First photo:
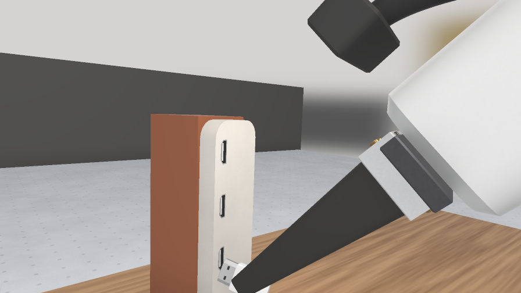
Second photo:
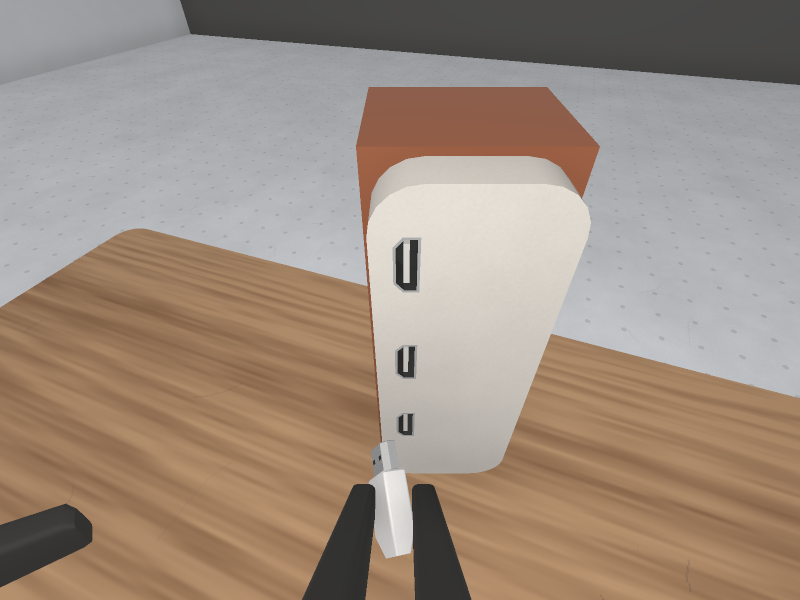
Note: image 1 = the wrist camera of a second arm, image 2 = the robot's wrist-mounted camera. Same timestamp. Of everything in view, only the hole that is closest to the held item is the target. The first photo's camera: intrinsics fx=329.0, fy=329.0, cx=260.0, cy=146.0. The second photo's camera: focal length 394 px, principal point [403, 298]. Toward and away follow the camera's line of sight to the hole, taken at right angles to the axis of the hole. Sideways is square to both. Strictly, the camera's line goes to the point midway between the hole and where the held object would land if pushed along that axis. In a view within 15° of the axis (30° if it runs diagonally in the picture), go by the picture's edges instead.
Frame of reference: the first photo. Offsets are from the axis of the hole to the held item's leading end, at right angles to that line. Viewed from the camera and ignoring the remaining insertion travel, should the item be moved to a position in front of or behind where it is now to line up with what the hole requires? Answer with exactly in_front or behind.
behind
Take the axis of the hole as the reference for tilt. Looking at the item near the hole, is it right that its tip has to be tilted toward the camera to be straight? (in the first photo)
No
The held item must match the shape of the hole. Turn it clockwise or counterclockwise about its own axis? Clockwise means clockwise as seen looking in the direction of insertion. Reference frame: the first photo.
Counterclockwise
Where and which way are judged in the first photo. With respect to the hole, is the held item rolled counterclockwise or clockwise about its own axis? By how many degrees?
20° clockwise
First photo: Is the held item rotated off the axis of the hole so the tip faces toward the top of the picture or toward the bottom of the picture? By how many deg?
6° up
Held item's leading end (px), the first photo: [221, 269]
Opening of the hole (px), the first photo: [221, 258]
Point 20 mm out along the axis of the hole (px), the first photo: [247, 266]
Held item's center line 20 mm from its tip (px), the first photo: [250, 283]
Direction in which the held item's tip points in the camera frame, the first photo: [-0.91, -0.30, 0.29]
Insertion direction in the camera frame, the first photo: [-0.86, -0.08, 0.50]
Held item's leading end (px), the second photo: [381, 446]
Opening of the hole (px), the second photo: [405, 424]
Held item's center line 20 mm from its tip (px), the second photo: [391, 512]
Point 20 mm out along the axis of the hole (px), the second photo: [405, 484]
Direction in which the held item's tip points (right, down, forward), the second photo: [-0.19, -0.83, 0.53]
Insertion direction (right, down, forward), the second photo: [0.00, -0.69, 0.73]
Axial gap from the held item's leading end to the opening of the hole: 7 mm
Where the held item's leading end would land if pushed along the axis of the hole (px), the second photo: [382, 427]
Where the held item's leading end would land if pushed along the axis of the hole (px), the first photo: [213, 266]
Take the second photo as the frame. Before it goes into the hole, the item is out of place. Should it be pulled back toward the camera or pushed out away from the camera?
Pulled back
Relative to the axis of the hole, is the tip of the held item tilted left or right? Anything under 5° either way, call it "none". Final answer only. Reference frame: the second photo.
Left
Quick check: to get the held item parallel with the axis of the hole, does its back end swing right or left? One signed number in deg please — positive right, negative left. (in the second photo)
-11
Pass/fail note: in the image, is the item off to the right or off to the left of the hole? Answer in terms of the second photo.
Off to the left
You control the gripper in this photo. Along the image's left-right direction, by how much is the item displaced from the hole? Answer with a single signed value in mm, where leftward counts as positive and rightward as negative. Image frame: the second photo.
+8 mm
